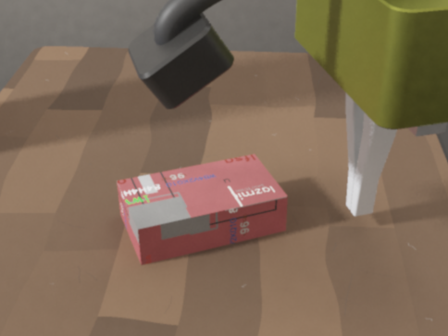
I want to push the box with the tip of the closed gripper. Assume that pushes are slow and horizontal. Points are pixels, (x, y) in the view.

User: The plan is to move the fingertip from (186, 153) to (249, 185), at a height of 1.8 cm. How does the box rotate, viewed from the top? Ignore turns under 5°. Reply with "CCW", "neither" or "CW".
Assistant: CW
